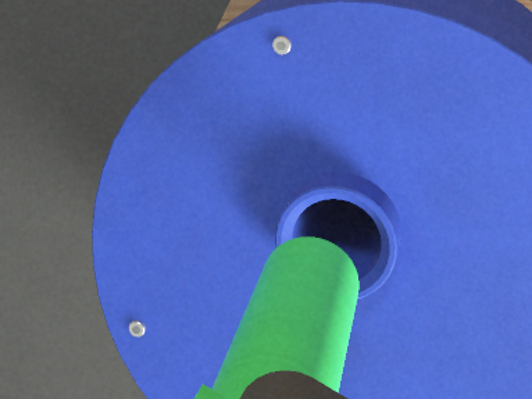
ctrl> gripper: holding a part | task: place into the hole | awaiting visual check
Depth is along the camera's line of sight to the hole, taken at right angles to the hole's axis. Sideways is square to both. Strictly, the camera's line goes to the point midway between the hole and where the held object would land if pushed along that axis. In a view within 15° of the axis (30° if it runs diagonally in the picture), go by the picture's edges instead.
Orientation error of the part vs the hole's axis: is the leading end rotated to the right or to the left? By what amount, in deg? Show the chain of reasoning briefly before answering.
Leading end at (311, 278)
30 mm back along its center line: (288, 353)
If it were straight, that would be at (278, 351)
The difference has a component of 9.7 px to the right
At about 5.93 px/mm, that's 9.7 / 5.93 = 1.6 mm
Its tail end leans asin(1.6 / 30) = 3° that way, so its leading end points to the left
Answer: left, 3°

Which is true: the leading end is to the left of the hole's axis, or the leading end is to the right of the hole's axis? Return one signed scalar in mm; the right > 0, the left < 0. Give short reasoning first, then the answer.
Leading end at (311, 278), hole at (334, 245)
Gap along the axis ≈ 16.3 mm
Pushed straight in, it lands at (326, 246)
Its miss has a component of 7.7 px to the left
Scale that way ≈ 4.74 px/mm
Offset = 7.7 / 4.74 = 1.6 mm
Answer: -1.6

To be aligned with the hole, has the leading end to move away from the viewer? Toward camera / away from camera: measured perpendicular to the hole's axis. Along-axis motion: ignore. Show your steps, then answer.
Leading end at (311, 278), hole at (334, 245)
Gap along the axis ≈ 16.3 mm
Pushed straight in, it lands at (326, 246)
Its miss has a component of 4.5 px away from the viewer
Scale that way ≈ 4.3 px/mm
Offset = 4.5 / 4.3 = 1.0 mm
Answer: no

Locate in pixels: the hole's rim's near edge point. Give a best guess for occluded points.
(351, 206)

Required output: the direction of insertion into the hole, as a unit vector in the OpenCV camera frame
[0.23, -0.23, 0.95]

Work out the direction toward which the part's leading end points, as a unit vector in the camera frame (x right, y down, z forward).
[0.17, -0.23, 0.96]
